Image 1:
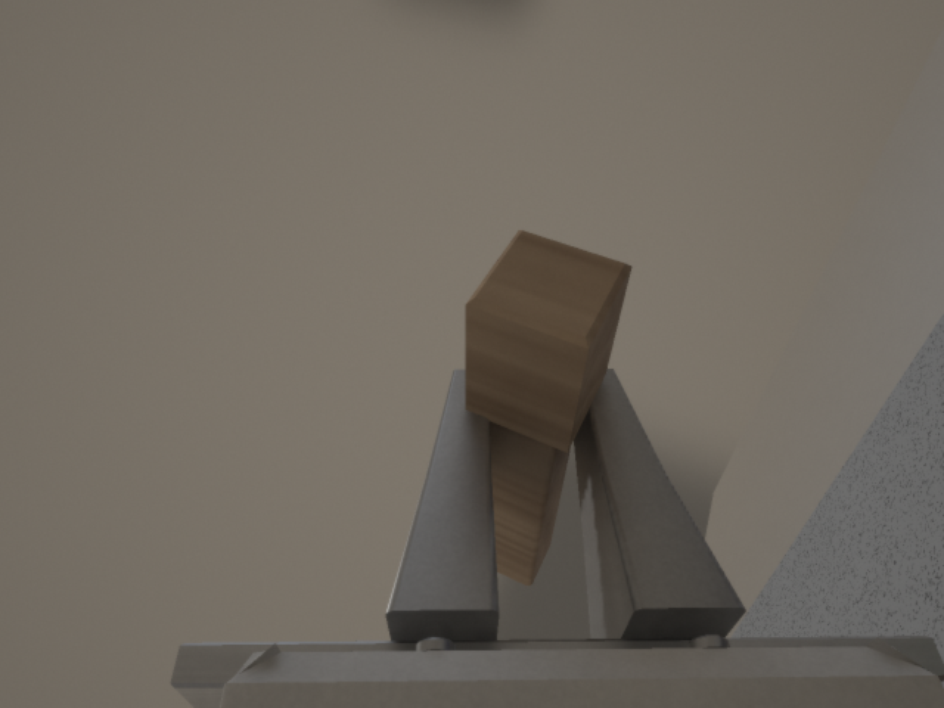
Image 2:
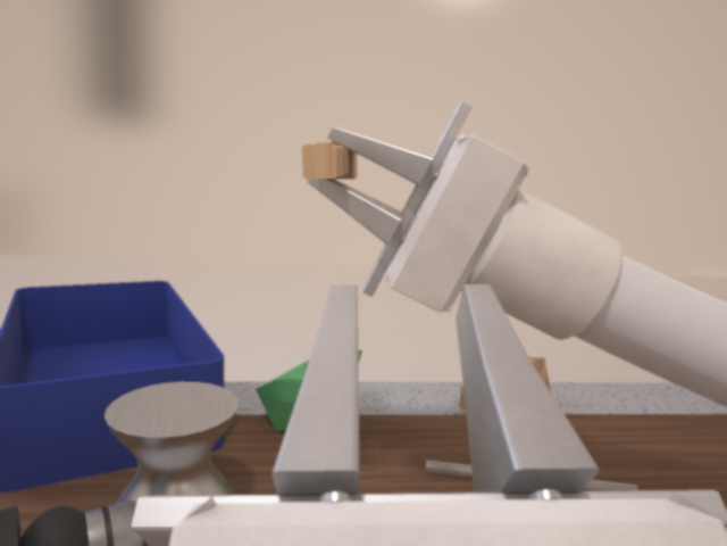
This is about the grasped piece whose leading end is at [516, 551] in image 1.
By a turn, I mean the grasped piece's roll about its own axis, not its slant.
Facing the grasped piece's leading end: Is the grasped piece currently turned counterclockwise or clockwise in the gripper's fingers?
Counterclockwise

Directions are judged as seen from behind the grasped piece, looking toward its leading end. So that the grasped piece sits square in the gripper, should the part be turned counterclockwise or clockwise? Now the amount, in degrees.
Counterclockwise, 27 degrees
